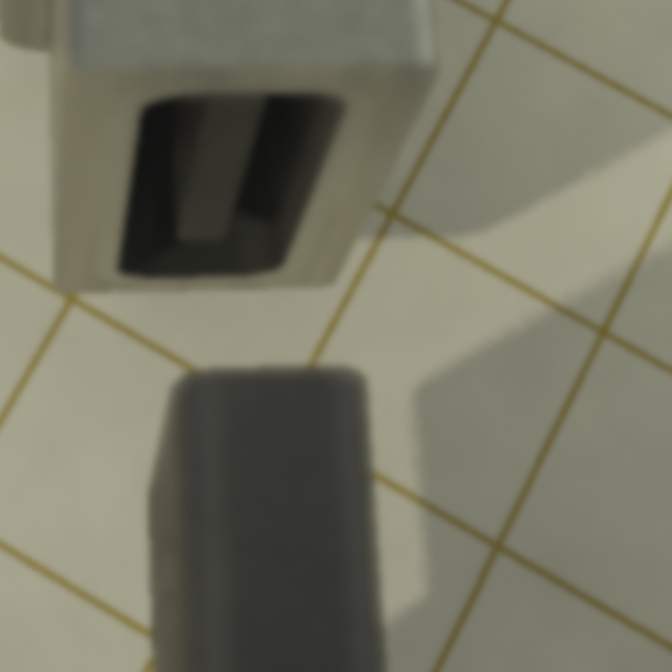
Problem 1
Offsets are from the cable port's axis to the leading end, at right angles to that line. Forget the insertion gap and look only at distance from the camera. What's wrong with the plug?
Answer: Too close to the camera.
